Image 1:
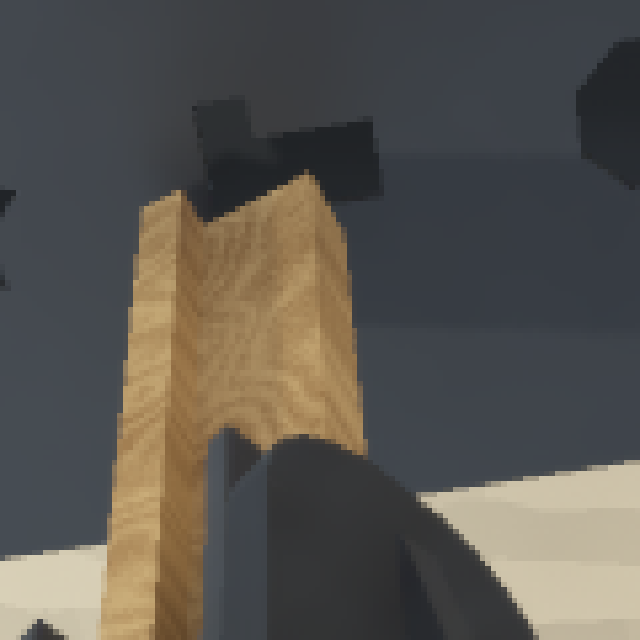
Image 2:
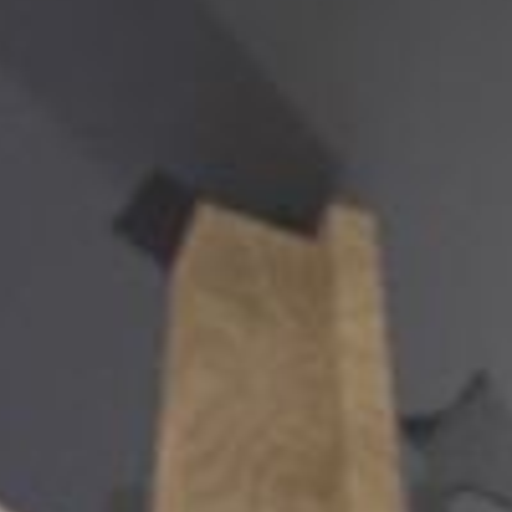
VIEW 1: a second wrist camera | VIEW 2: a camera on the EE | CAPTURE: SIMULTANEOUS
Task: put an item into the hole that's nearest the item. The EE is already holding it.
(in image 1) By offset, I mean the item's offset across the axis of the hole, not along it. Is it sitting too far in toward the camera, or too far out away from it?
Too far out away from it
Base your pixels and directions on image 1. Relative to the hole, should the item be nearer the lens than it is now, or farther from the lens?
Nearer
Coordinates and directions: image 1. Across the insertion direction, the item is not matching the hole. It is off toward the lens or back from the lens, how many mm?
Back from the lens, 4.6 mm.
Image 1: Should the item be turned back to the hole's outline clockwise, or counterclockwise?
clockwise
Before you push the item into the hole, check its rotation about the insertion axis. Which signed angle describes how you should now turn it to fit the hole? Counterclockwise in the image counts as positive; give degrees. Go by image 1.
-18°
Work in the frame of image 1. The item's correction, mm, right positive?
3.7 mm
